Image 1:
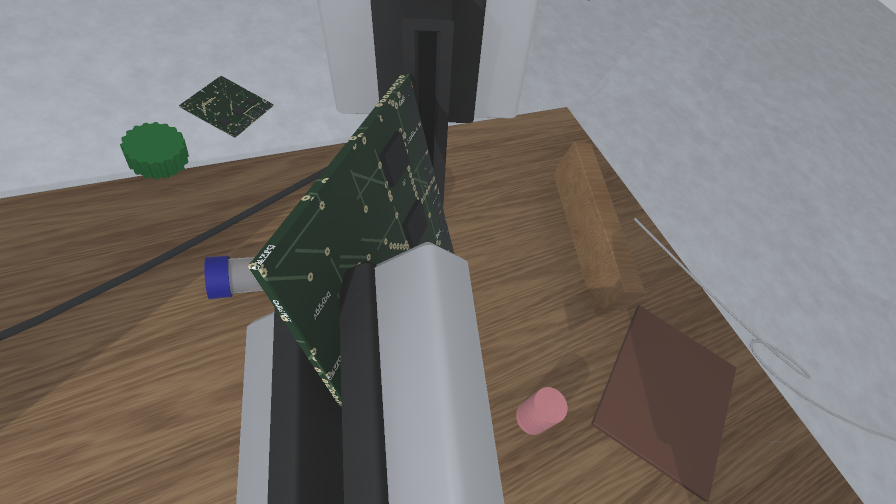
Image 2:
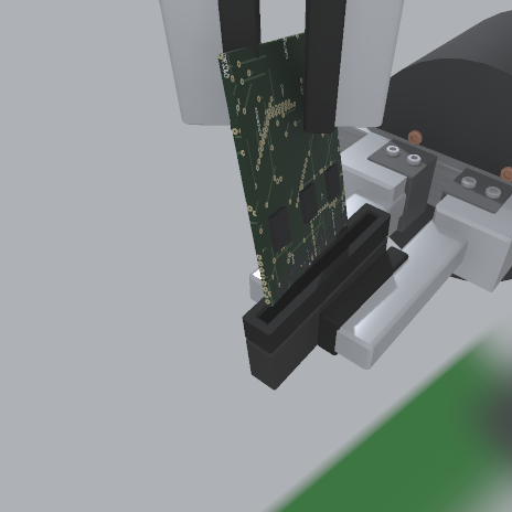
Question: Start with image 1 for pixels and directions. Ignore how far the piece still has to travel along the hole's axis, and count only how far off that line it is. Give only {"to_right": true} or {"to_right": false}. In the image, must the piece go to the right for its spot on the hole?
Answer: {"to_right": false}
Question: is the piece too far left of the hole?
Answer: no
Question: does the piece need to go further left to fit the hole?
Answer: yes
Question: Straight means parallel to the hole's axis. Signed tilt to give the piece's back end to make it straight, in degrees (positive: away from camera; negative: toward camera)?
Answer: +12.2°
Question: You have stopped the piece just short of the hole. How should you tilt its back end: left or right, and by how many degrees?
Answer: Right, 18.3°
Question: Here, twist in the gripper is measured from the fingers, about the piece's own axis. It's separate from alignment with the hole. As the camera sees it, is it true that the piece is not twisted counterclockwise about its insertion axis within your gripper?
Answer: Yes
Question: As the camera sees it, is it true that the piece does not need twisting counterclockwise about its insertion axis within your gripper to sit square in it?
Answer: No
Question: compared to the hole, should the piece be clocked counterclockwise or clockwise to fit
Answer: clockwise
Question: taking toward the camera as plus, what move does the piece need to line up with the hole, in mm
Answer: +5.5 mm
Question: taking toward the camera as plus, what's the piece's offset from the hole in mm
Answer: -5.5 mm
